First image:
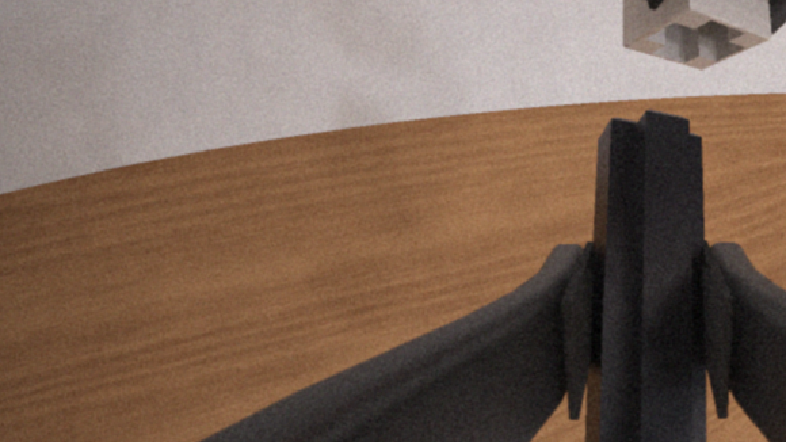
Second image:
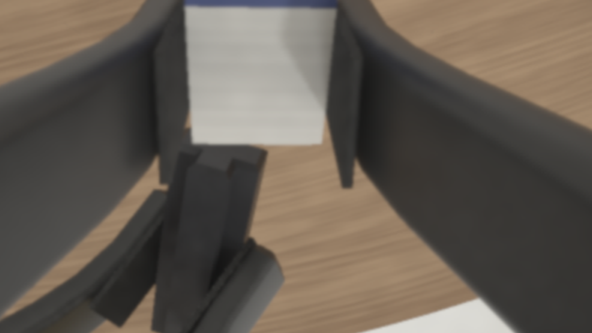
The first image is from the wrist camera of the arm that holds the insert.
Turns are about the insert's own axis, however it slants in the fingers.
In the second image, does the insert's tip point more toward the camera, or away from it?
Toward
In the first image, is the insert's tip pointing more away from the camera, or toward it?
Away
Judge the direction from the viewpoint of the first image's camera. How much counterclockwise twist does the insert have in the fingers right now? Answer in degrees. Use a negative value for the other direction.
-21
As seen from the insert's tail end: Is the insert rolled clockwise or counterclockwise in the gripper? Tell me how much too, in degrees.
Clockwise, 21 degrees
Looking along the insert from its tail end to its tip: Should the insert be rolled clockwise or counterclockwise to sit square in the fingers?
Counterclockwise
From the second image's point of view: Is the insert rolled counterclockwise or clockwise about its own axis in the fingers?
Counterclockwise
